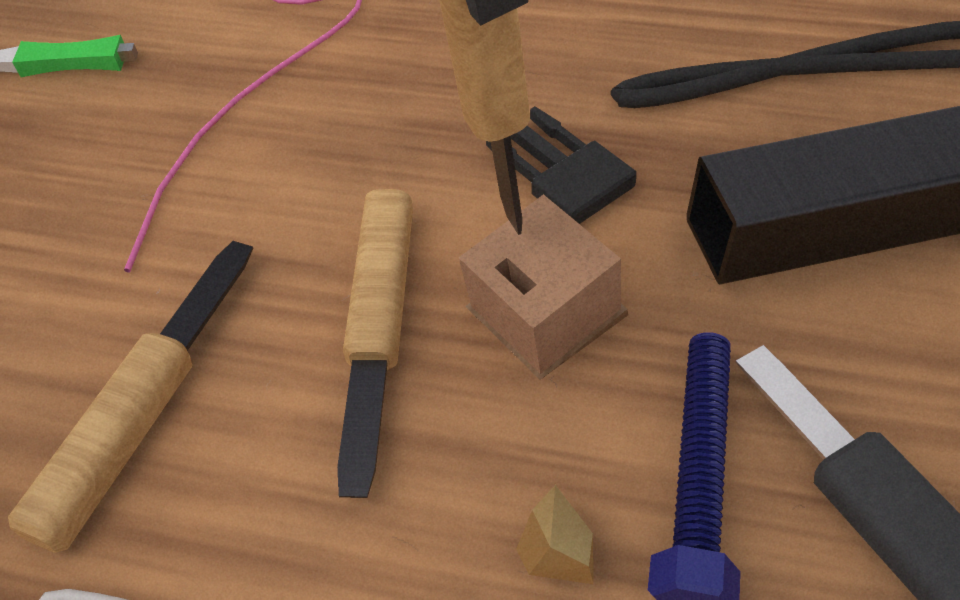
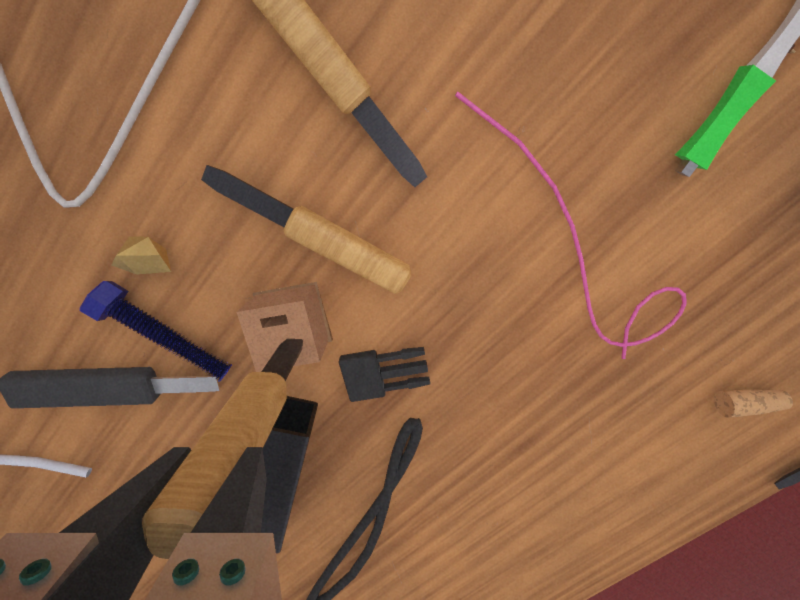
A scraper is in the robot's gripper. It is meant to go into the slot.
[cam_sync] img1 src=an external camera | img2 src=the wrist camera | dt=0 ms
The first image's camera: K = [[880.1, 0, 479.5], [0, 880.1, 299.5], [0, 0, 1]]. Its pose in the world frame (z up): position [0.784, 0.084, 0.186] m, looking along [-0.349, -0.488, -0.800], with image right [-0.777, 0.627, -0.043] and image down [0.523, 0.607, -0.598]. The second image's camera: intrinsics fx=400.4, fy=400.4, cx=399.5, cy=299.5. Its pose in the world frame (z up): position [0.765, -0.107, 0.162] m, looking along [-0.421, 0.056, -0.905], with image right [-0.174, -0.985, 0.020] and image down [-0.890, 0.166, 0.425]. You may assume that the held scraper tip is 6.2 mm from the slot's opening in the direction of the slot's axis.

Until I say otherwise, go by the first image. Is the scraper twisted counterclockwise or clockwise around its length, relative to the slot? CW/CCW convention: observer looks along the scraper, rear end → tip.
clockwise

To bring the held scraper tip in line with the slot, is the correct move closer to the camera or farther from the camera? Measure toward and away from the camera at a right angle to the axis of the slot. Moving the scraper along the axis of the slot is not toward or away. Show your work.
The first image: tip at (514, 225), slot at (515, 276)
The second image: tip at (295, 339), slot at (274, 321)
Let g be the gap along the axis, d the offset away from the first image's camera, and s the offset to the right in the first image
s ≈ 2.0 mm
In the first image it looks 14.2 mm out along the axis: 0.57 g + 0.82 d - 0.01 s = 14.2
In the second image it looks 13.0 mm across the axis (right is positive): 0.95 d + 0.3 s = 13.0
Solving: g = 6.2 mm, d = 13.1 mm
Answer: closer

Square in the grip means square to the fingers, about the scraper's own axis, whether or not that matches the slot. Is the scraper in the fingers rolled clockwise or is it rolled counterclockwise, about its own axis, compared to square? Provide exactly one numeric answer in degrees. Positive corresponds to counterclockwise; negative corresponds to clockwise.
-4

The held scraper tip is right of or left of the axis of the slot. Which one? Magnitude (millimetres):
right, 2.0 mm
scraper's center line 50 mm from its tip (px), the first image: (493, 97)
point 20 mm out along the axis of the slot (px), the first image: (507, 233)
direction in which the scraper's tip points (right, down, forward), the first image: [0.13, 0.53, 0.84]
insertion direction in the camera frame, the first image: [0.13, 0.53, 0.83]
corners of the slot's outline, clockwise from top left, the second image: (259, 318), (285, 314), (288, 323), (262, 328)
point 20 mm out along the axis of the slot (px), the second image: (260, 338)
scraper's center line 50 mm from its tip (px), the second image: (260, 398)
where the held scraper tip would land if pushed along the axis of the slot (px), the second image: (298, 334)
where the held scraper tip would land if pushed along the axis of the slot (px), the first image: (516, 238)

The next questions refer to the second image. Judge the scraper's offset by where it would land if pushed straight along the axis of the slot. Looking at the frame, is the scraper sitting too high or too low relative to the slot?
Too low

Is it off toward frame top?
No
